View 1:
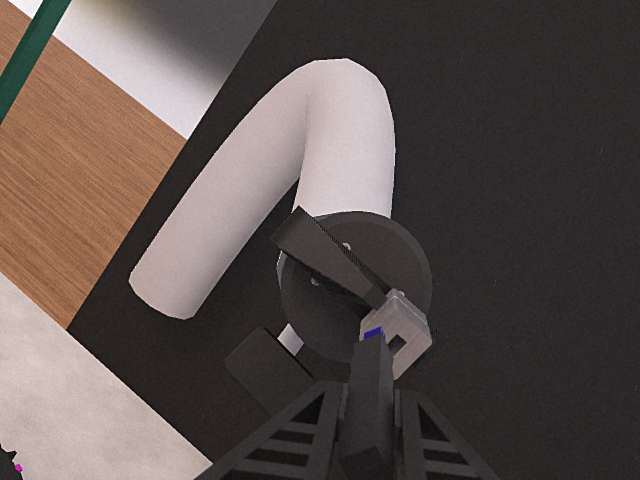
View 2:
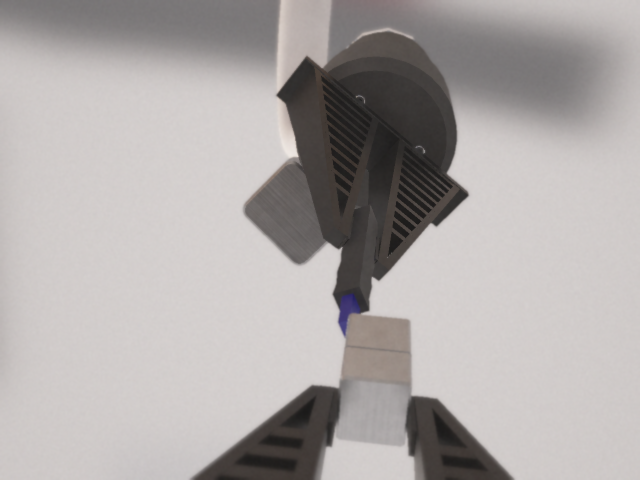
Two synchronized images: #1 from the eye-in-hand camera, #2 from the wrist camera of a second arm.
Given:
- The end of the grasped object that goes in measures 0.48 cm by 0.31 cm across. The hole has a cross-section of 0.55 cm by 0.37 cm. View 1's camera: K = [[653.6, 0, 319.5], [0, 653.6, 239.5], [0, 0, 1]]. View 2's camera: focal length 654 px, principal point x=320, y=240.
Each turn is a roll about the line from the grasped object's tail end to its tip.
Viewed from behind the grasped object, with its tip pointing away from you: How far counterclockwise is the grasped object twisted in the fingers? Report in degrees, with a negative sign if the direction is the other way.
+30

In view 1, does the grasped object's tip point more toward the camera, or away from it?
away

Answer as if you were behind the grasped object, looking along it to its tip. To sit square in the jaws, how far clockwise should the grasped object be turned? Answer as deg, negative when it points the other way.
+30

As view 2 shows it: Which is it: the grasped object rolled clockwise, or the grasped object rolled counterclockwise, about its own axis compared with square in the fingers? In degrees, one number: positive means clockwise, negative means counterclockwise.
+30
